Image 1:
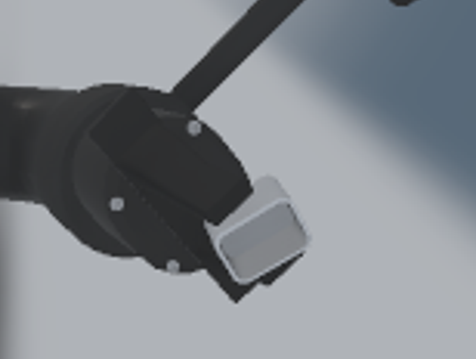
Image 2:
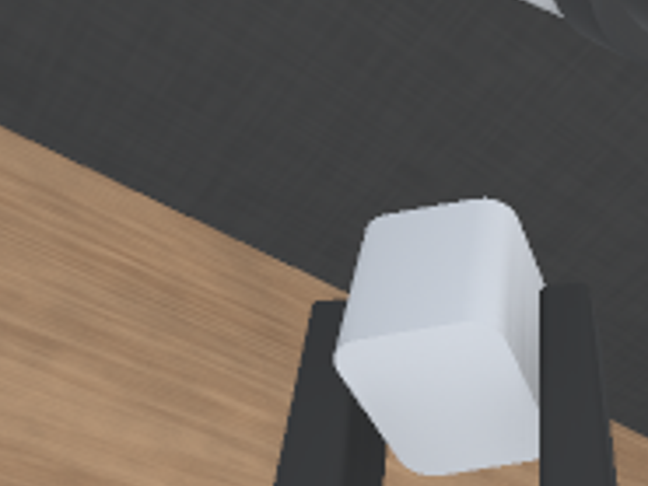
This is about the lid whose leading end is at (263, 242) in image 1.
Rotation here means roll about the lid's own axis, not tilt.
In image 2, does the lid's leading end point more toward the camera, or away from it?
away
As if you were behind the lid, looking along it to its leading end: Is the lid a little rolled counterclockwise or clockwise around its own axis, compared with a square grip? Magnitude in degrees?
counterclockwise, 8°
